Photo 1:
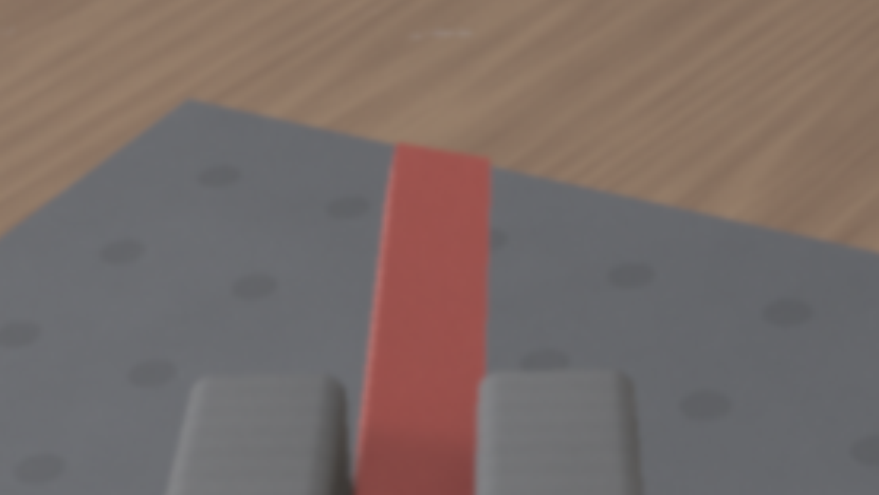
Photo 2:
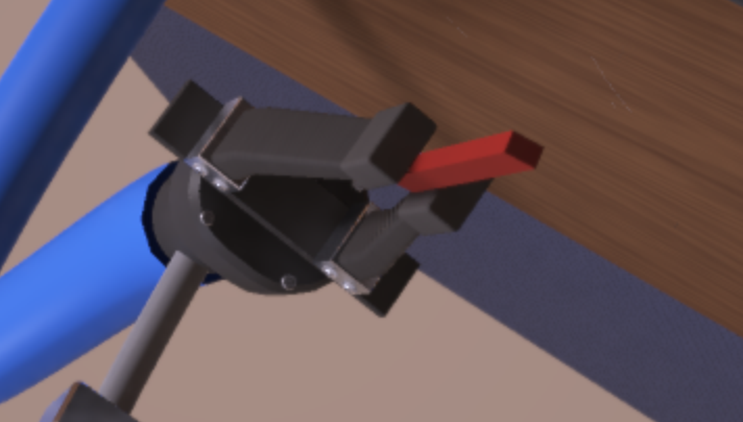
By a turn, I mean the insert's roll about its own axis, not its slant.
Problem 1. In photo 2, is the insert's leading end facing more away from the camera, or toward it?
toward
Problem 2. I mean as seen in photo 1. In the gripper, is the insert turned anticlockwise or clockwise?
clockwise
